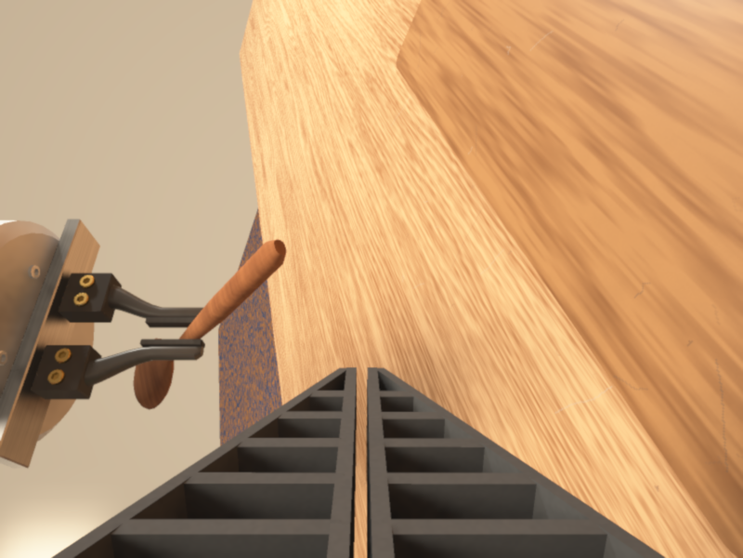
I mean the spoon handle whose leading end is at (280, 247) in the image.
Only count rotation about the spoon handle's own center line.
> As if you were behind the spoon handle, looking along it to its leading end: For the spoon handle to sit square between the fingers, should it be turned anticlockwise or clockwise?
Anticlockwise
